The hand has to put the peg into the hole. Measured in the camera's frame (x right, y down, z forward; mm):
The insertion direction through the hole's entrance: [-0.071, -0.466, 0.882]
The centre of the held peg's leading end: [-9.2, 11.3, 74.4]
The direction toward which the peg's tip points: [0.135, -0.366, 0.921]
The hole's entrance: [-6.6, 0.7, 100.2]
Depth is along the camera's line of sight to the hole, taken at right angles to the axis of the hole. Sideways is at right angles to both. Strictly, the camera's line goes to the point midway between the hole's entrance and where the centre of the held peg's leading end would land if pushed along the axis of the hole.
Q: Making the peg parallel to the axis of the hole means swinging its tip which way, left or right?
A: Left
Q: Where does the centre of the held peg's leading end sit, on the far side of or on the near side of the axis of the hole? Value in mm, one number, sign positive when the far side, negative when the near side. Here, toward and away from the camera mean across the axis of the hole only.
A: -2.5
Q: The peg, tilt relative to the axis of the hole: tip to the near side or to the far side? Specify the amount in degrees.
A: Far side, 6 degrees
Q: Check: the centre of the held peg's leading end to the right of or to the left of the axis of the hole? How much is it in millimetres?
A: Left, 4.7 mm
